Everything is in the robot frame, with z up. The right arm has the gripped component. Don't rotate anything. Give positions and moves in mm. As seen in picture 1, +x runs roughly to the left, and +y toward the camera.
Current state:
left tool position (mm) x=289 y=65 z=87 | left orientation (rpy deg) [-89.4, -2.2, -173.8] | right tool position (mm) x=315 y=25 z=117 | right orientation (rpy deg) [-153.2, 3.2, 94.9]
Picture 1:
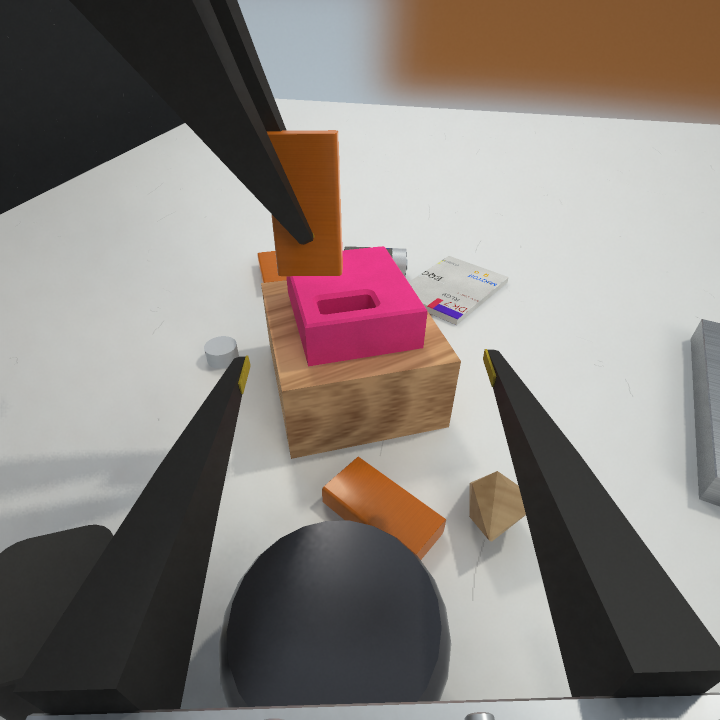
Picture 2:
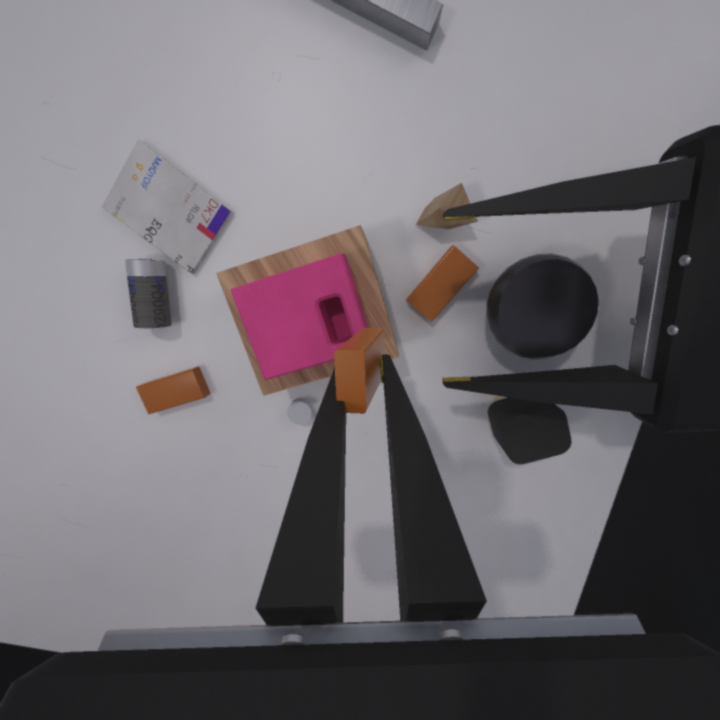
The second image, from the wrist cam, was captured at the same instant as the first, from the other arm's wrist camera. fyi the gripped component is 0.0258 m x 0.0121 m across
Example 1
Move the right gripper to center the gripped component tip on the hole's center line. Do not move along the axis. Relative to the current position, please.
x=-11 y=-24 z=0
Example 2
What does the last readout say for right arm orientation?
[-153.2, 3.2, 94.9]
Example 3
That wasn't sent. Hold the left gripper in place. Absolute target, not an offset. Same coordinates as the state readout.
x=289 y=65 z=87
